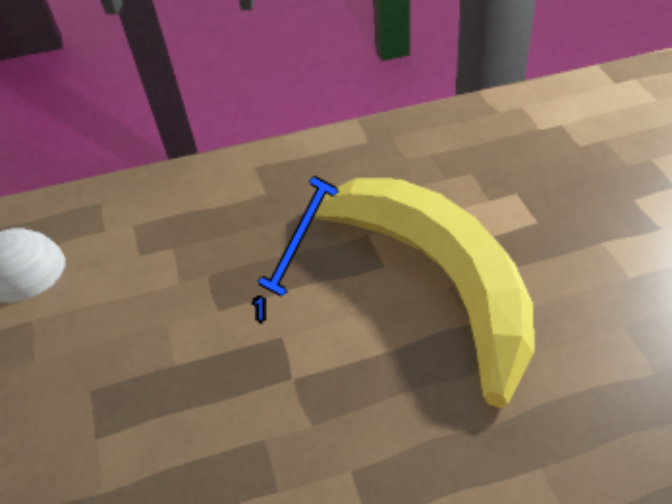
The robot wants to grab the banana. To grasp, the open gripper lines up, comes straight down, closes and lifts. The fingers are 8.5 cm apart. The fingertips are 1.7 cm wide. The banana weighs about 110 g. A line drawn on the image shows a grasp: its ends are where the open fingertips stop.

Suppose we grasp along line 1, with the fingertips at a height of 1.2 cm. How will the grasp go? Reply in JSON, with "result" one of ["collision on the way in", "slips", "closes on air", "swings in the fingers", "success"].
{"result": "slips"}
